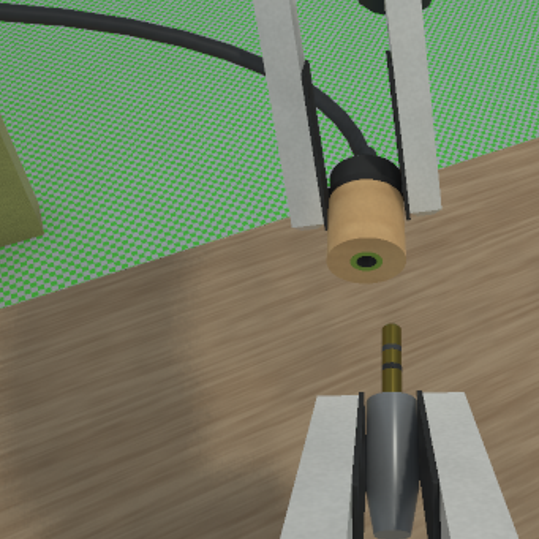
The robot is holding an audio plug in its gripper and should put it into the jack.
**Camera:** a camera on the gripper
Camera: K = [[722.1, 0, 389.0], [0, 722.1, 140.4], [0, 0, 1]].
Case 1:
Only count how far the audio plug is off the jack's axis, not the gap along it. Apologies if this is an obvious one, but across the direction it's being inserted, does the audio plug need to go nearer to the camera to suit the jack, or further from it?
further
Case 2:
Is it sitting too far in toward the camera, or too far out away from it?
Too far in toward the camera
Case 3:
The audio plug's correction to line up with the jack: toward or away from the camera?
Away
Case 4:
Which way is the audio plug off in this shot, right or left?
It's off to the right.
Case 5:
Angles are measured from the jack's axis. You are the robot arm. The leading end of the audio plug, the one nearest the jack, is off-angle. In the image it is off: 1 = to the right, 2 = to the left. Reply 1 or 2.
1
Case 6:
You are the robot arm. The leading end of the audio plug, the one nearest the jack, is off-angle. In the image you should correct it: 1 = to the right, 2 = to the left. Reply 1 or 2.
2
